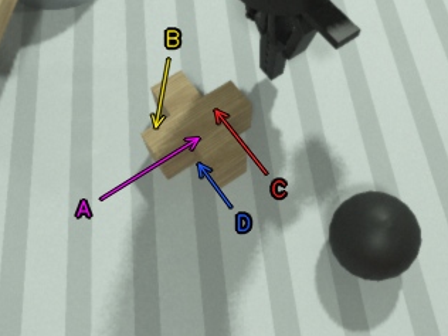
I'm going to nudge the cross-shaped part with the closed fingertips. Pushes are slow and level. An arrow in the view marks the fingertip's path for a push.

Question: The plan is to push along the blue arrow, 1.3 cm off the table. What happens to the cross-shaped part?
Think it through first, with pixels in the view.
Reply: The push goes from (230, 207) to (199, 164).
In the view, it goes mostly up.
The center of mass is at (199, 130).
The push's line passes left of the center of mass.
Pushing up, left of the center of mass, turns it clockwise.
Answer: It slides, and turns clockwise by about 10° (seen from above).
